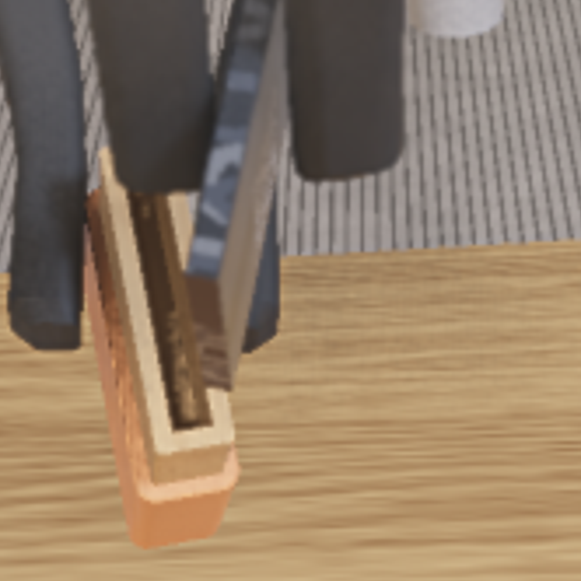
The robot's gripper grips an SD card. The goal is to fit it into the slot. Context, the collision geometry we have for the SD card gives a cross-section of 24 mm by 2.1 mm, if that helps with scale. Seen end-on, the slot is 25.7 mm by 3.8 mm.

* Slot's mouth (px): (165, 291)
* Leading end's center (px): (250, 239)
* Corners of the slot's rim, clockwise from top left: (119, 162), (160, 156), (214, 425), (171, 433)
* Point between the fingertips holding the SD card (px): (255, 152)
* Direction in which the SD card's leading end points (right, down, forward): [0.05, 0.30, 0.95]
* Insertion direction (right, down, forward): [-0.05, 0.34, 0.94]
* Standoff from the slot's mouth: 24.0 mm
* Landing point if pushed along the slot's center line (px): (226, 327)
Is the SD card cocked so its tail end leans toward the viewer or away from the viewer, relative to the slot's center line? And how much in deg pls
3.5 degrees toward
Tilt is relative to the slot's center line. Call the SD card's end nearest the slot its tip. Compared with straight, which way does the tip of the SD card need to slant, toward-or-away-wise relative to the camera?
Toward the camera
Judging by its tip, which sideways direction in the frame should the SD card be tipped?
Left
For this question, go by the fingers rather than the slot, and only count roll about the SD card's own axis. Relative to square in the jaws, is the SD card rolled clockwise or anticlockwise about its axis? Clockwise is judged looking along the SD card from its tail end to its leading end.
Clockwise
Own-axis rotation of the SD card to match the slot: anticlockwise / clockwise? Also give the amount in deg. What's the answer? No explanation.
22.7 degrees anticlockwise
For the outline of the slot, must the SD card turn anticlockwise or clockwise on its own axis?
Anticlockwise
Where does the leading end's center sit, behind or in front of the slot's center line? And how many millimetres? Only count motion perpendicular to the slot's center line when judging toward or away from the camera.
2.2 mm in front
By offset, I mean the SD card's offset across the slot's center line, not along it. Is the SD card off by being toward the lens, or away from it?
Toward the lens, 2.2 mm.
